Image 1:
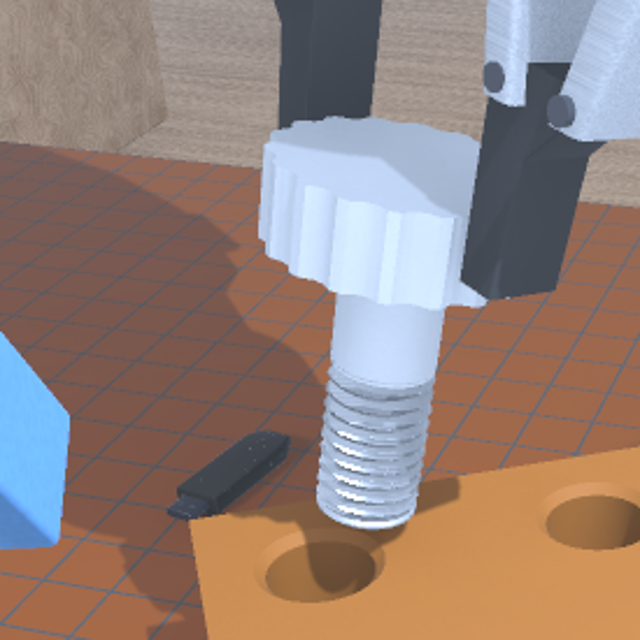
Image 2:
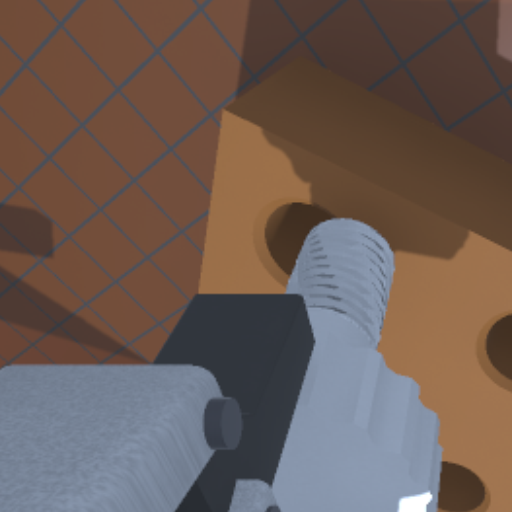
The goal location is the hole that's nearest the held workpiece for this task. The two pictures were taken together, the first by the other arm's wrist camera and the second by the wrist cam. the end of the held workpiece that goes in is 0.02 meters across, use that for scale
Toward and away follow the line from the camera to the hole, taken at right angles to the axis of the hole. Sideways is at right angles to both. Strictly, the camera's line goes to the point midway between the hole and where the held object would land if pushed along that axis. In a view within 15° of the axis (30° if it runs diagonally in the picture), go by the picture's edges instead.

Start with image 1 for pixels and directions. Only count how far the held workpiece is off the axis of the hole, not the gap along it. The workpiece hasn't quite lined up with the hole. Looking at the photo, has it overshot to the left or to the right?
It has overshot to the right.
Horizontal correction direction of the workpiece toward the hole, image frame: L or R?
L
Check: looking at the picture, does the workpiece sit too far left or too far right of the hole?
Too far right
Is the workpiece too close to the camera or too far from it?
Too far
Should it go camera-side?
Yes.
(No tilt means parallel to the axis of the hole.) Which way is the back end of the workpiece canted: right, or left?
It's canted right.
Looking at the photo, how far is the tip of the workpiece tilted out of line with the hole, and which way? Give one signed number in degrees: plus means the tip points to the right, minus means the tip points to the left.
-11.1°
